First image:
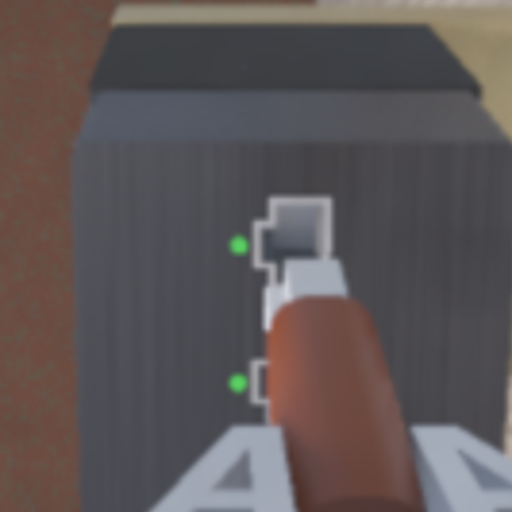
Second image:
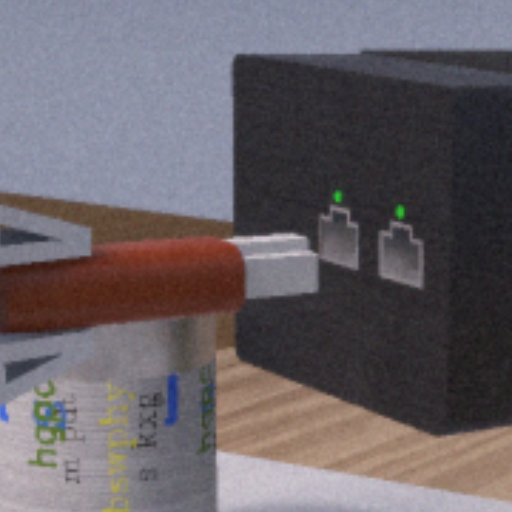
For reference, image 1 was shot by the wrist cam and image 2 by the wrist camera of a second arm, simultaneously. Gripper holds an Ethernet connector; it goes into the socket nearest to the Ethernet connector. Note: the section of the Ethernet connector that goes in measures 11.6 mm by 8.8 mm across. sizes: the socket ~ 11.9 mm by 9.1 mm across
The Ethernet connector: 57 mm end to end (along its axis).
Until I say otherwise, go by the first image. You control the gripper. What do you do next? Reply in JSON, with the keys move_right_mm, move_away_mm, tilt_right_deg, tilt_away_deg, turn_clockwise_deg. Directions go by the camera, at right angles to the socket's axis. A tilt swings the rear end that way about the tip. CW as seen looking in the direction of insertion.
{"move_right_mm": 0.0, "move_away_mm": 0.0, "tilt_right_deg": 0, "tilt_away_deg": 0, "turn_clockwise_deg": 0}
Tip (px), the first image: (310, 304)
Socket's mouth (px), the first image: (299, 244)
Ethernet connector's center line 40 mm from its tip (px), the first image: (341, 472)
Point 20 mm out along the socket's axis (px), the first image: (309, 301)
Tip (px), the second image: (301, 267)
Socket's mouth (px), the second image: (401, 259)
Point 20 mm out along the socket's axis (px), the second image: (306, 267)
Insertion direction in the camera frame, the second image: [0.77, -0.16, 0.61]
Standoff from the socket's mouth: 21 mm
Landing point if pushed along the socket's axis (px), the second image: (401, 259)
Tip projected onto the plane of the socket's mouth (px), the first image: (299, 244)
